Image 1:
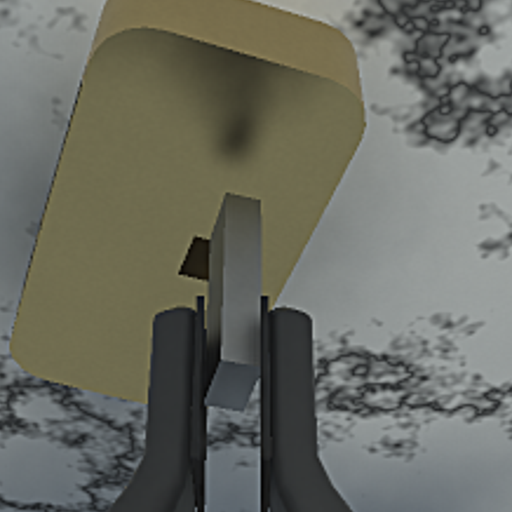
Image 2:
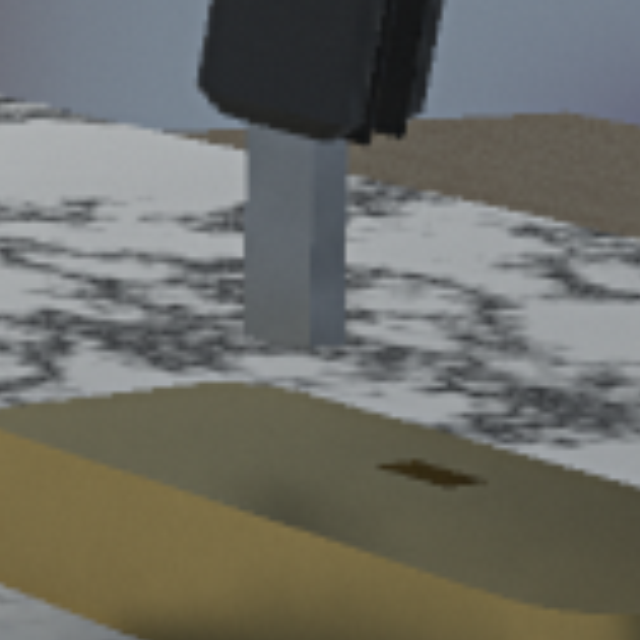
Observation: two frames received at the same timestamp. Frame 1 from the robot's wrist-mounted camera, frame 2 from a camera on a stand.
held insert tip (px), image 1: (235, 219)
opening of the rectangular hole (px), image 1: (202, 259)
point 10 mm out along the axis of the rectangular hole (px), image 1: (199, 312)
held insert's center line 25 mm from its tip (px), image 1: (232, 369)
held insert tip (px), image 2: (294, 340)
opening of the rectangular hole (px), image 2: (430, 473)
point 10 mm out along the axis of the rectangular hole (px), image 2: (437, 353)
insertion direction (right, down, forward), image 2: [-0.03, 0.99, 0.10]
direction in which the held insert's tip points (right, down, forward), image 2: [0.01, 1.00, 0.07]
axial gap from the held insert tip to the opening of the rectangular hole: 8 mm
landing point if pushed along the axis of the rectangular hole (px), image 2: (289, 432)
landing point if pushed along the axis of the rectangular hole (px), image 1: (236, 177)

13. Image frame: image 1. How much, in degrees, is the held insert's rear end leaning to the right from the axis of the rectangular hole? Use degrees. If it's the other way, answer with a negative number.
0

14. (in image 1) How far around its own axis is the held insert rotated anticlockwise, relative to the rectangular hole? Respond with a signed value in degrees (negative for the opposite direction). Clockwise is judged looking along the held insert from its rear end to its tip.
3

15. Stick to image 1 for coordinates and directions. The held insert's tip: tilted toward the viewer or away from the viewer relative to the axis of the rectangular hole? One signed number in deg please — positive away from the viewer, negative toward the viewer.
3

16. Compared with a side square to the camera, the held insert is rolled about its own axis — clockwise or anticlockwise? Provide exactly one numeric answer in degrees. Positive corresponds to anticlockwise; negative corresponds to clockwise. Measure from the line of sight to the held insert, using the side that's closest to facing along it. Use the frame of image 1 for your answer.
-15

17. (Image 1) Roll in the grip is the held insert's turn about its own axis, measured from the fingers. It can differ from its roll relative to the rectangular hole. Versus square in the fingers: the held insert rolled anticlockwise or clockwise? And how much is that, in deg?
clockwise, 16°

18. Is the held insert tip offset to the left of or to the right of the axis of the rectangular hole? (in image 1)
right

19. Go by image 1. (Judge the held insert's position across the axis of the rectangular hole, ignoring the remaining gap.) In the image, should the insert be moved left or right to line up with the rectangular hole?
Left

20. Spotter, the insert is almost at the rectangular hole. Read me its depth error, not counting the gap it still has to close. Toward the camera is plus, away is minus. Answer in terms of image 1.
+15 mm

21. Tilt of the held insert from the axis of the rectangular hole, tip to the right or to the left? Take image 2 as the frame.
right
